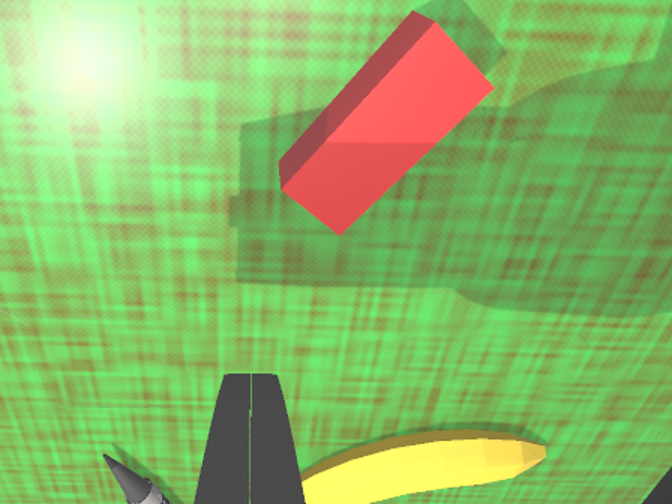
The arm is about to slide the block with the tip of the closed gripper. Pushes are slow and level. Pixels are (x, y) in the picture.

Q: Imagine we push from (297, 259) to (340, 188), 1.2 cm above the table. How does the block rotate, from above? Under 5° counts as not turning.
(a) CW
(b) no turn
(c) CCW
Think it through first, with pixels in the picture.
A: In the picture, it goes mostly up.
The center of mass is at (374, 129).
The push's line passes through the center of mass.
Pushing up, through the center of mass, slides it with almost no turn.
Answer: b
